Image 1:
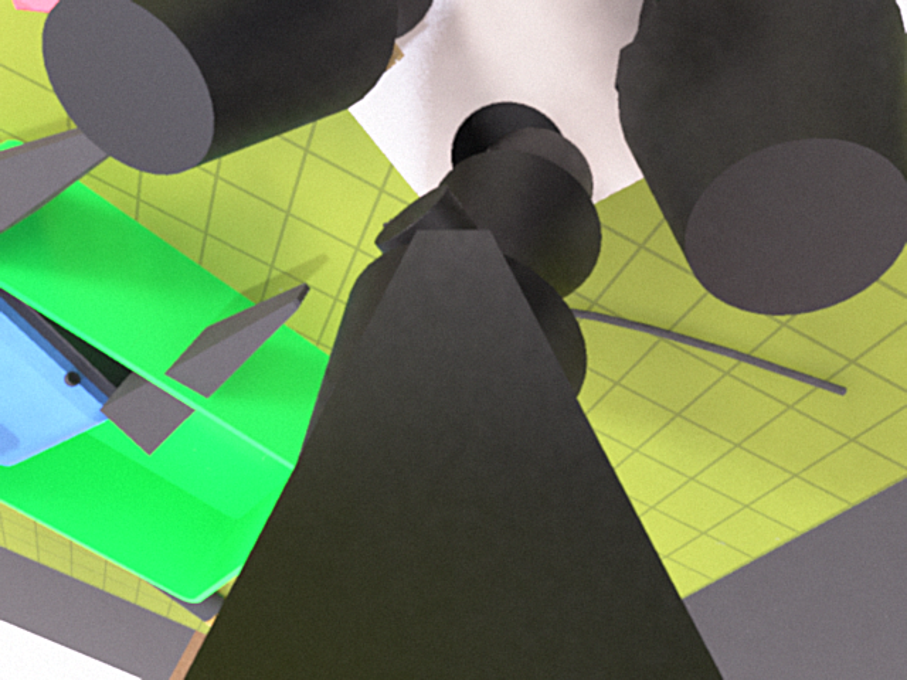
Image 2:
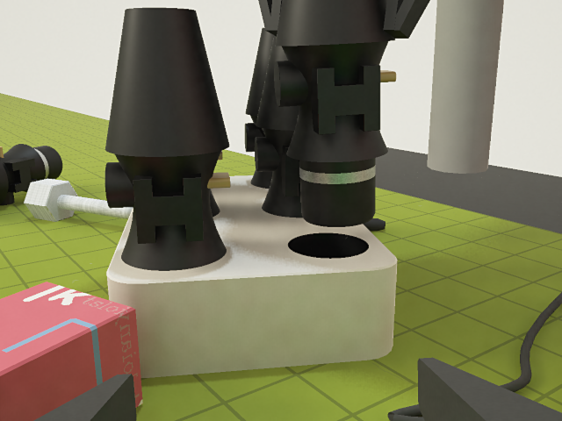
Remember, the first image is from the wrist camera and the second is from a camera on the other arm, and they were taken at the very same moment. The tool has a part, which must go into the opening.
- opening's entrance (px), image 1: (508, 161)
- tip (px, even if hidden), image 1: (535, 182)
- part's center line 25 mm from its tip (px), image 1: (507, 244)
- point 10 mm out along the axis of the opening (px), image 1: (500, 182)
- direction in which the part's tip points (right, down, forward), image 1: [0.29, -0.62, 0.73]
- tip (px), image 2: (338, 216)
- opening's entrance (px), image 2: (328, 244)
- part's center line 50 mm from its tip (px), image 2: (335, 59)
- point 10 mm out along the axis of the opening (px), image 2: (328, 215)
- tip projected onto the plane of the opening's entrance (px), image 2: (337, 239)
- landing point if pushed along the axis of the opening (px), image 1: (540, 165)

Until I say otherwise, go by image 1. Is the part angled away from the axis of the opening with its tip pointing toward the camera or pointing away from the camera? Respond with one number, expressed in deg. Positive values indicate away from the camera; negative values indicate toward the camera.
1

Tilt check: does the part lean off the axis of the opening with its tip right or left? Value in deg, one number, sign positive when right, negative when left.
3

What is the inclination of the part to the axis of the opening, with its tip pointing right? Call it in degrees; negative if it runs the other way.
3
